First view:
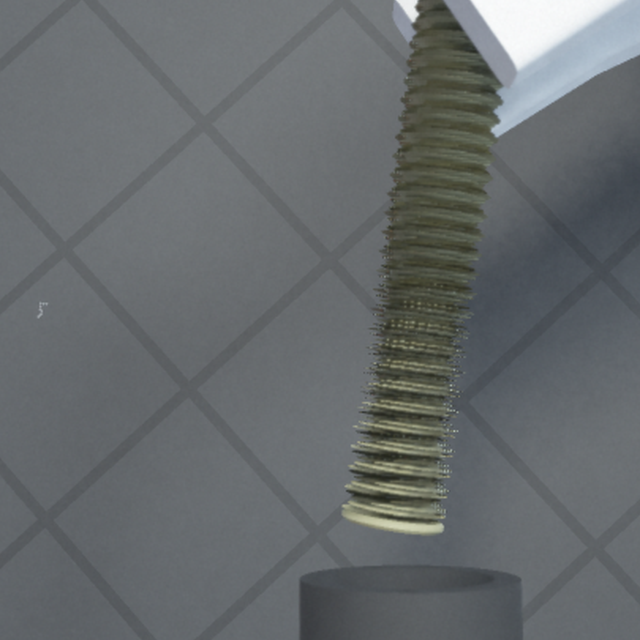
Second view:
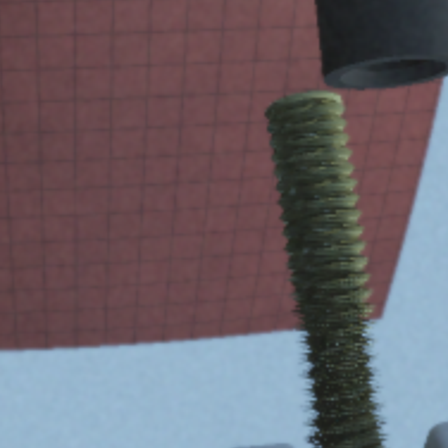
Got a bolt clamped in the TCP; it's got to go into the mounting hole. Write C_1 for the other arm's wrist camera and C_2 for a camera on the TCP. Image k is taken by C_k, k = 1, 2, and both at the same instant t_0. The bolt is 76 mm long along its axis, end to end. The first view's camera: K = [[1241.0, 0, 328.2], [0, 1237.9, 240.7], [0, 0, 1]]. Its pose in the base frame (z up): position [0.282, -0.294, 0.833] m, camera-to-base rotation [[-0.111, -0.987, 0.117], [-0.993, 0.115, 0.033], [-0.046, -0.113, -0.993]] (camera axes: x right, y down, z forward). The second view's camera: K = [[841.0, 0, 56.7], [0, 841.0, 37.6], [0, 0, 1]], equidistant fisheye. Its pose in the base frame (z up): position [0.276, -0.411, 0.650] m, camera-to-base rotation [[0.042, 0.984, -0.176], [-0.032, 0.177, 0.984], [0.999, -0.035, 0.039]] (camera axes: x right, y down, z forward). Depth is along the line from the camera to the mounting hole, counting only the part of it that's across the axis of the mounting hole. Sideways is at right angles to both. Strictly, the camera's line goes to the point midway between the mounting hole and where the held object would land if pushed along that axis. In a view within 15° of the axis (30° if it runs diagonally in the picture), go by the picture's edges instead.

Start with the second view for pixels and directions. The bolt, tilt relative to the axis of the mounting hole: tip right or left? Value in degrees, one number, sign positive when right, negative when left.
-5
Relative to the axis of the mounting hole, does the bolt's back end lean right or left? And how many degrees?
5° right
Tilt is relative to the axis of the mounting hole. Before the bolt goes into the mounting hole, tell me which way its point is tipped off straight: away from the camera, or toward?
Away
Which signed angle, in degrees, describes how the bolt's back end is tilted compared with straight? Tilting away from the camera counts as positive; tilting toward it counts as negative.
-7°
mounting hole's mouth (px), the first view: [410, 577]
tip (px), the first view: [391, 525]
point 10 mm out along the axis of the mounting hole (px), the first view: [408, 476]
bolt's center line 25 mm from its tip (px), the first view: [423, 305]
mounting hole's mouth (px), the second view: [393, 73]
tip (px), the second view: [302, 103]
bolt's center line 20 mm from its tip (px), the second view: [323, 236]
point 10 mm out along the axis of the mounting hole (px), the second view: [400, 138]
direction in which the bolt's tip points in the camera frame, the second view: [-0.05, -0.90, 0.42]
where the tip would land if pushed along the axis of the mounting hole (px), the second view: [300, 78]
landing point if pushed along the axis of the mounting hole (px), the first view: [392, 561]
